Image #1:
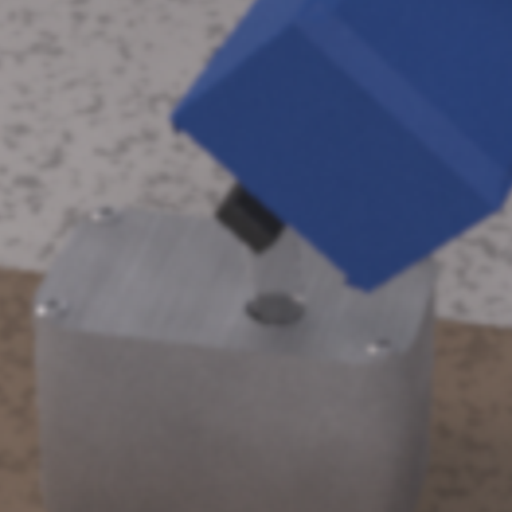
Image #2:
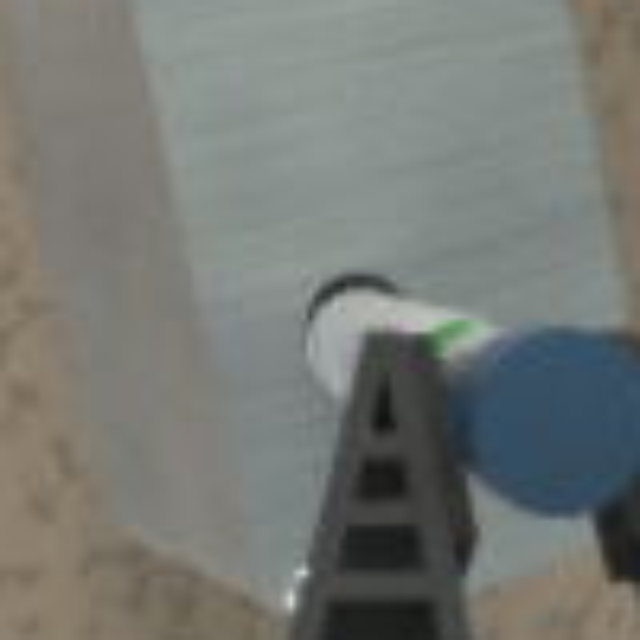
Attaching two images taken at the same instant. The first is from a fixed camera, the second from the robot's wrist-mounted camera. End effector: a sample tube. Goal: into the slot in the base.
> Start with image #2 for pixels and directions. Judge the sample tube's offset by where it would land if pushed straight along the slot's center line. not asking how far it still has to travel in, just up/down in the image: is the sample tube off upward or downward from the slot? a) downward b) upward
a

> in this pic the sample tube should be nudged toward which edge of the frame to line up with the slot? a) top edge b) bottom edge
a

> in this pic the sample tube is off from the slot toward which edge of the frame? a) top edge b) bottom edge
b

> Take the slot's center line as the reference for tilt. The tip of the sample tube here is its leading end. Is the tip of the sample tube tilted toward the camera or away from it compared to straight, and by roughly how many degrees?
Away from the camera, 14°

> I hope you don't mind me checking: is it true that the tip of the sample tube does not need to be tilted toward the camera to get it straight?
No

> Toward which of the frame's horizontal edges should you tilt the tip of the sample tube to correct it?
Toward the bottom edge

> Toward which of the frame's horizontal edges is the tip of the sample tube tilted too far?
Toward the top edge
